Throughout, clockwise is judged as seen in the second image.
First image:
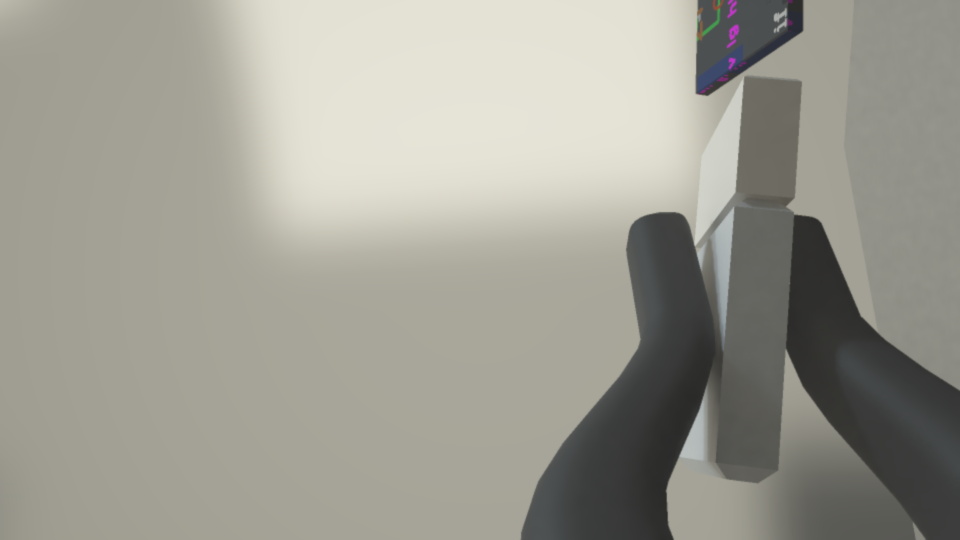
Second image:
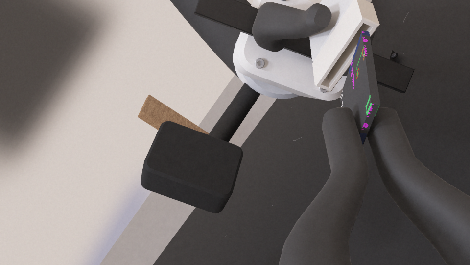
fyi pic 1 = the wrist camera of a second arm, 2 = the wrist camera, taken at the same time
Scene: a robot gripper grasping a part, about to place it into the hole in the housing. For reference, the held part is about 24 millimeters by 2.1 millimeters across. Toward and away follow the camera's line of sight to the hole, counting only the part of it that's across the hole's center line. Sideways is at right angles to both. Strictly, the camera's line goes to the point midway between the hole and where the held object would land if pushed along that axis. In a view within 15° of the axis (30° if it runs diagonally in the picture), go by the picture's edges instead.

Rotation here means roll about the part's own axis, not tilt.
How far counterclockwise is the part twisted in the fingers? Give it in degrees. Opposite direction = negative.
-5
